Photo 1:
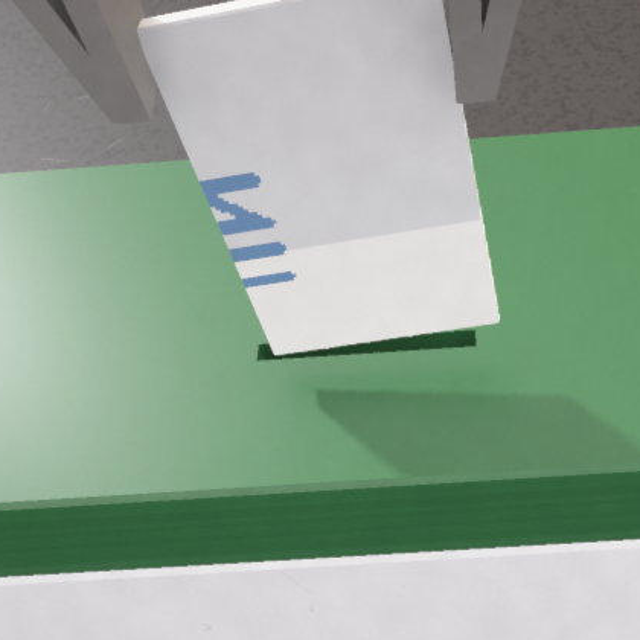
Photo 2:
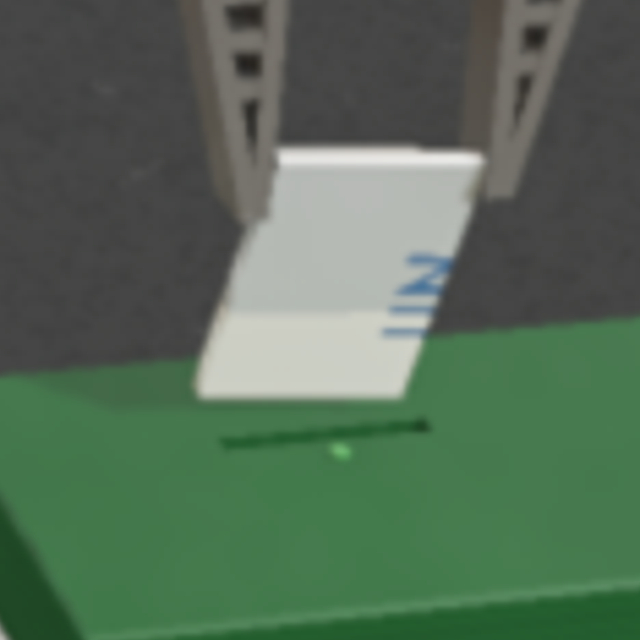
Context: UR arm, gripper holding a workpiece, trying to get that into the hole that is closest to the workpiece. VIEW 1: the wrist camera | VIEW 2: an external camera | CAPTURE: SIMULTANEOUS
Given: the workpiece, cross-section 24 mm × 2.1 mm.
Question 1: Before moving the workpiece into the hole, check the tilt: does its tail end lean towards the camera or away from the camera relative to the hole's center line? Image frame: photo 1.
away
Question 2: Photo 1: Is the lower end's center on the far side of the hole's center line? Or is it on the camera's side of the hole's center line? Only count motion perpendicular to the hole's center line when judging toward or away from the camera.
camera's side
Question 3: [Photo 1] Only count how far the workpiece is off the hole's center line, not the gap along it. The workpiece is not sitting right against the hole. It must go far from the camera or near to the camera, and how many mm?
Far from the camera, by 3.1 mm.
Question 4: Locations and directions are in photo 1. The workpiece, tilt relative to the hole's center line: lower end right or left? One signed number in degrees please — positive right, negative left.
+4
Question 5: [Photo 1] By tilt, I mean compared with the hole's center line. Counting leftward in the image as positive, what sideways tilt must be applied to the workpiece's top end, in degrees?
-4°
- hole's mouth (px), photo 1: [366, 345]
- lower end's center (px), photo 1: [386, 334]
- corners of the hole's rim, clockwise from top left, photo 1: [258, 344], [475, 329], [476, 346], [256, 360]
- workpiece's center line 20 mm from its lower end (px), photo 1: [329, 148]
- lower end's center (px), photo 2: [297, 391]
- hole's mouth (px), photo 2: [325, 434]
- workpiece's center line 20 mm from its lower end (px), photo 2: [349, 246]
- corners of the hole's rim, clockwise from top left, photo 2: [217, 438], [424, 419], [433, 430], [225, 450]
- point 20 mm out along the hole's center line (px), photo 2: [350, 274]
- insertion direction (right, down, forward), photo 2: [-0.07, 0.81, 0.58]
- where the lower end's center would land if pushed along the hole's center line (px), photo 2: [292, 424]
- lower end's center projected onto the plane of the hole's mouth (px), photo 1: [392, 361]
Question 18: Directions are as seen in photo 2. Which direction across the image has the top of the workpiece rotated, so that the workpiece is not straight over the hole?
Right
